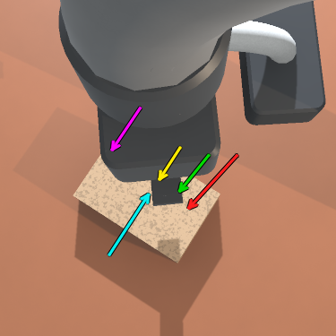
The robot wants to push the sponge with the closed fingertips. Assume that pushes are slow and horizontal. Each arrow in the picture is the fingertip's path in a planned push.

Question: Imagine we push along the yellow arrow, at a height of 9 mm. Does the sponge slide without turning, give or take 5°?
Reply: Yes.
